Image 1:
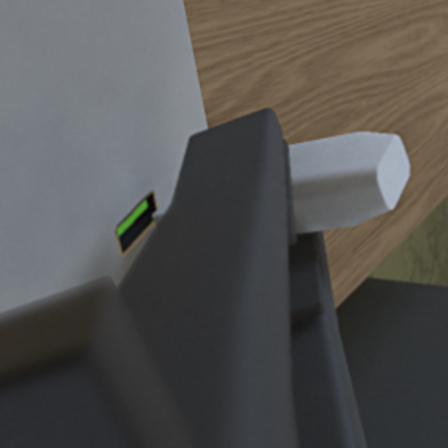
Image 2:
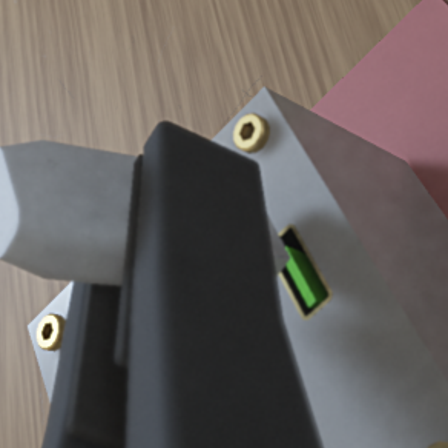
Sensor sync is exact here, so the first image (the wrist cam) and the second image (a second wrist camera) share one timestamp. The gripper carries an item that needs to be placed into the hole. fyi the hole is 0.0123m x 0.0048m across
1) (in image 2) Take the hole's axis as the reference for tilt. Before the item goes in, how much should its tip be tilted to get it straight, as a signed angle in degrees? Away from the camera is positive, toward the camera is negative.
+10°
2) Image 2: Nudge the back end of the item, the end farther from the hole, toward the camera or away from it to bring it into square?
Toward the camera
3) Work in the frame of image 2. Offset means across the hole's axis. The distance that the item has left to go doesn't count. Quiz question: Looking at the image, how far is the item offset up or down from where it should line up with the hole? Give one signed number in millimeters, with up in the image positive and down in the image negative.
+3.0 mm
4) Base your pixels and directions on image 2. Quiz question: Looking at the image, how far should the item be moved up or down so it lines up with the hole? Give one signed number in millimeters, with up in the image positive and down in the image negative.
-3.0 mm
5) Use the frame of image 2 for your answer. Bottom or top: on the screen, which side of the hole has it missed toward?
top
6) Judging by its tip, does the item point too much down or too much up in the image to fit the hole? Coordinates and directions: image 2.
up
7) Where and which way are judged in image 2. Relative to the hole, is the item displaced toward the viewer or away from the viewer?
Away from the viewer
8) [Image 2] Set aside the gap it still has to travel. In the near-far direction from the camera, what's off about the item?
It's too far from the camera.
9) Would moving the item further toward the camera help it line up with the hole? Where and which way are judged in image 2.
Yes
